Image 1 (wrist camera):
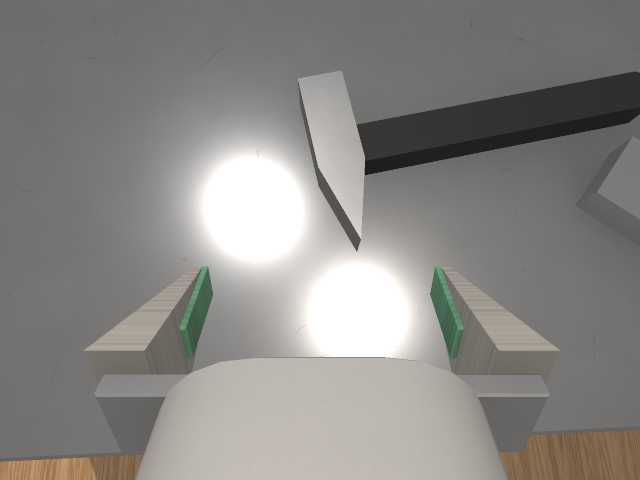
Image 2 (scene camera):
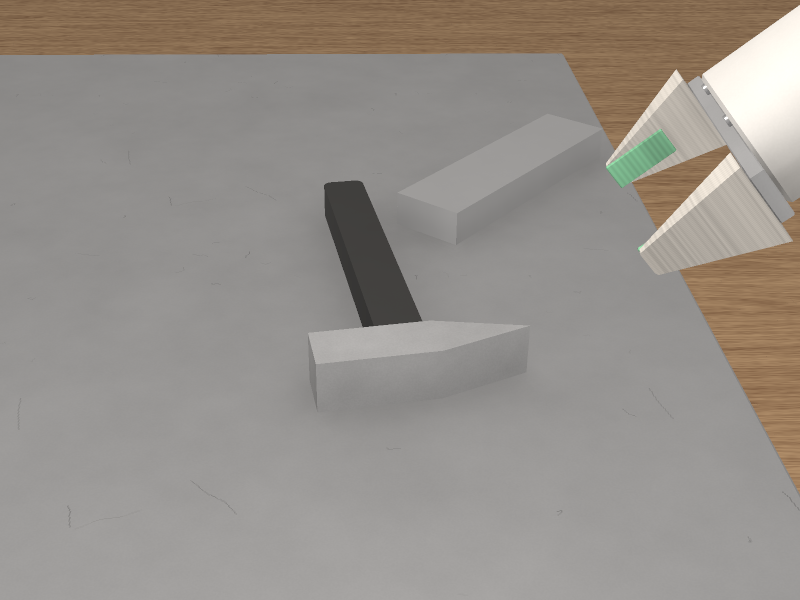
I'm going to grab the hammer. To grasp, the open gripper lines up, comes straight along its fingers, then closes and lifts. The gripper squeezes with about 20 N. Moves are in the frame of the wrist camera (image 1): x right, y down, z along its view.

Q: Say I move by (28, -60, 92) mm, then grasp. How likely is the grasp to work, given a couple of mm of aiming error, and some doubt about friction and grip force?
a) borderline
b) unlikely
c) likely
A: c
